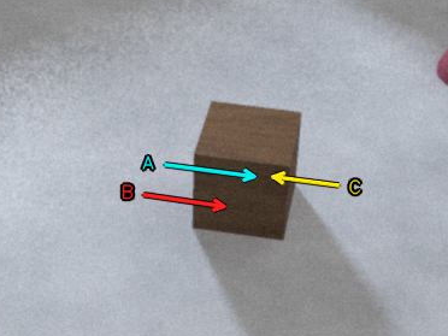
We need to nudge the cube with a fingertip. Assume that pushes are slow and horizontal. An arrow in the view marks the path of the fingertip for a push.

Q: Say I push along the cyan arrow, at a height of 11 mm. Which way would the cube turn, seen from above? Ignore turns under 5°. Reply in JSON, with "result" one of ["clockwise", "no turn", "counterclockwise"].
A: {"result": "clockwise"}

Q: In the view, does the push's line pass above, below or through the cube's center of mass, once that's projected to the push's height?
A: Above it

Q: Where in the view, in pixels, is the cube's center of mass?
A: (247, 170)

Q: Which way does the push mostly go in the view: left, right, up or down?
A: right

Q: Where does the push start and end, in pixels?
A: From (165, 164) to (254, 176)
